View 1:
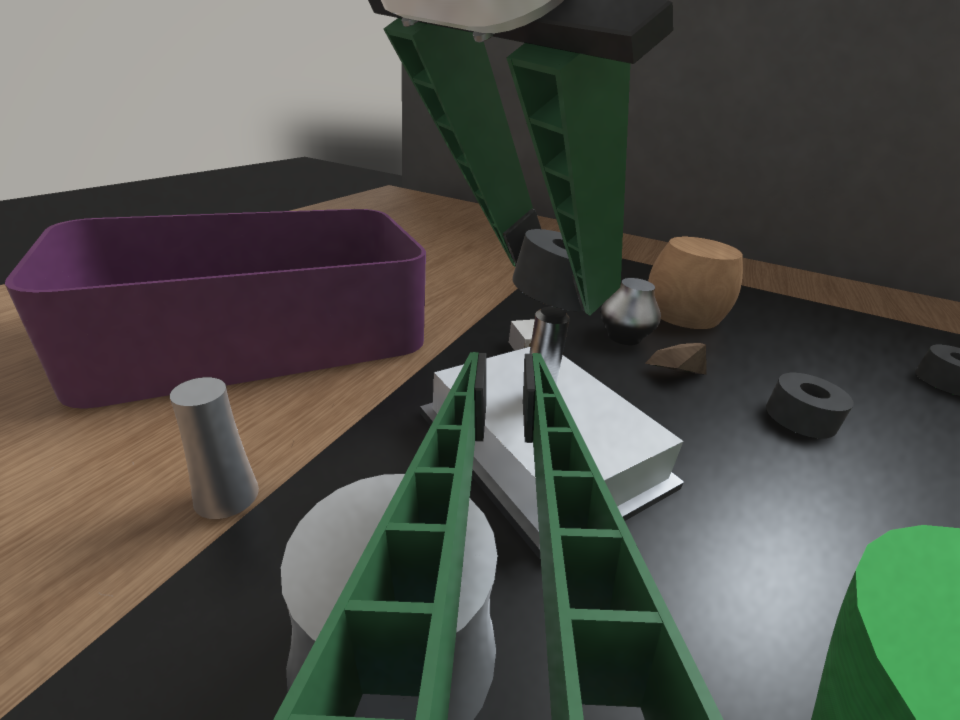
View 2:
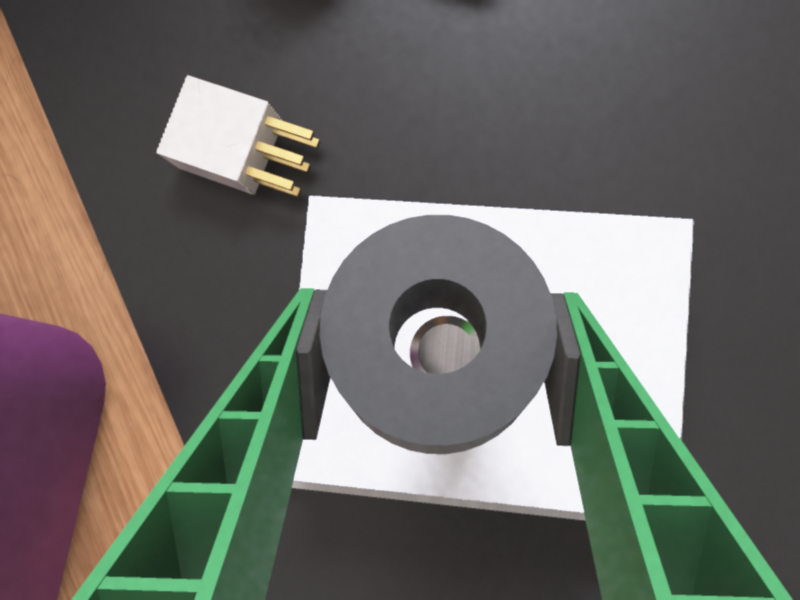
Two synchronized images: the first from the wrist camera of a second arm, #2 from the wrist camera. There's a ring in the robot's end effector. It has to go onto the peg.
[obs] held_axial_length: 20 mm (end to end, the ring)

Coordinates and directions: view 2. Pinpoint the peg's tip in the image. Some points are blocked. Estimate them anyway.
(446,352)
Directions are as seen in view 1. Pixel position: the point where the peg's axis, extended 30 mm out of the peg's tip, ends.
(564,246)
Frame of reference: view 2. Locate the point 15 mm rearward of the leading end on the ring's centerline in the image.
(437,332)
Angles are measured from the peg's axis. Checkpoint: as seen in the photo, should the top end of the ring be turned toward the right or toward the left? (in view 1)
left
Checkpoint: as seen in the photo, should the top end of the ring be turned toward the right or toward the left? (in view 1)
left
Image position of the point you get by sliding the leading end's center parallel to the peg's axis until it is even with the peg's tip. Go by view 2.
(441,352)
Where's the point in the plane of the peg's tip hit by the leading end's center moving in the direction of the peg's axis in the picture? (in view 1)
(551,311)
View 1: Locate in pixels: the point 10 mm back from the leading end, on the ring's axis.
(562,269)
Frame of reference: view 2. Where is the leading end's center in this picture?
(437,349)
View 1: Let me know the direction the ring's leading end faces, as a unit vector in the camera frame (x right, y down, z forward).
[-0.24, 0.84, 0.49]
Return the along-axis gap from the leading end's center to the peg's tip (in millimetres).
9.9
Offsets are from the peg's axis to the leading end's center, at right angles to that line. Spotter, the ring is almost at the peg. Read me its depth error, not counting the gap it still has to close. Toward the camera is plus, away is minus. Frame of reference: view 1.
-0.7 mm
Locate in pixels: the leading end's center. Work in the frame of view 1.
(555,290)
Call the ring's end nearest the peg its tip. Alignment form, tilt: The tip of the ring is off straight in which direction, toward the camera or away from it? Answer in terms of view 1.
The tip is off straight by 3° toward the camera.
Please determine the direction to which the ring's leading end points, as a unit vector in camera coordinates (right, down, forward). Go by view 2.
[0.04, 0.25, 0.97]
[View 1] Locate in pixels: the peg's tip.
(553,312)
